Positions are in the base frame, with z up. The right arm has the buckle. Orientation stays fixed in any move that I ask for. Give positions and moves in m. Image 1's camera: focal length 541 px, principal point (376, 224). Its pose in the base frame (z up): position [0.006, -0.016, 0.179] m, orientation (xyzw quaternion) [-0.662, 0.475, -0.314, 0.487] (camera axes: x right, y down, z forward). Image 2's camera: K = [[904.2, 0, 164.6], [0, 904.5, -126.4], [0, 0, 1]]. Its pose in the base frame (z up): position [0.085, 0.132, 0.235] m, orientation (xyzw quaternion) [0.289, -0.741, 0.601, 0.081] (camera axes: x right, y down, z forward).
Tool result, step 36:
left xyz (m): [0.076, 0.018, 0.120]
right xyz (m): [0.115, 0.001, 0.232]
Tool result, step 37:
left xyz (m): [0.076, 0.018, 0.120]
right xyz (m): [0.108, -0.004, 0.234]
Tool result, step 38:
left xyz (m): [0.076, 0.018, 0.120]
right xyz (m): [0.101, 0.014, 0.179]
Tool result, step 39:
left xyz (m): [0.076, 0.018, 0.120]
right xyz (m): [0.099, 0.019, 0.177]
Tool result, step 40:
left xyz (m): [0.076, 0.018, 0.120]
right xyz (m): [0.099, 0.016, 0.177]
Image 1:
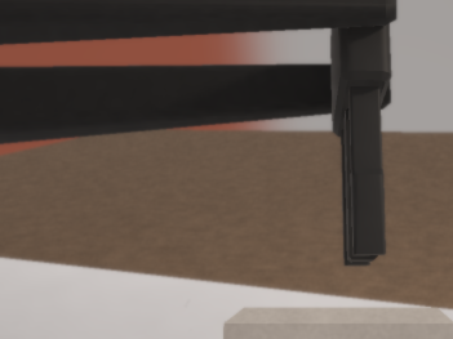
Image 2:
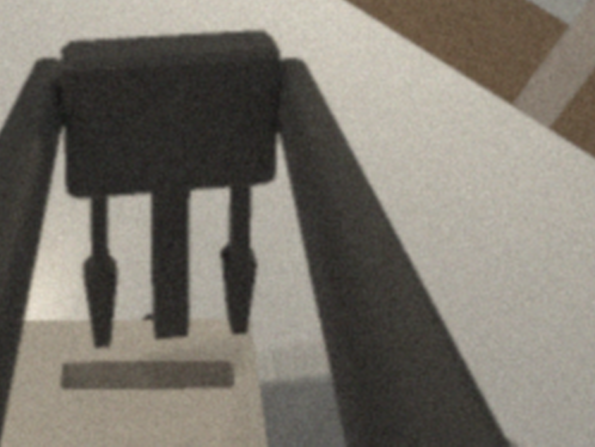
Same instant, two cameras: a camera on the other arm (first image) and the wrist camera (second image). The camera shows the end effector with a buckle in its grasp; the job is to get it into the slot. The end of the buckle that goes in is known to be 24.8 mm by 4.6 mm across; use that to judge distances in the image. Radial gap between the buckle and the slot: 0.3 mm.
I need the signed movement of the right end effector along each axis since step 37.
[-0.009, 0.020, -0.057]
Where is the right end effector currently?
[0.099, 0.016, 0.177]
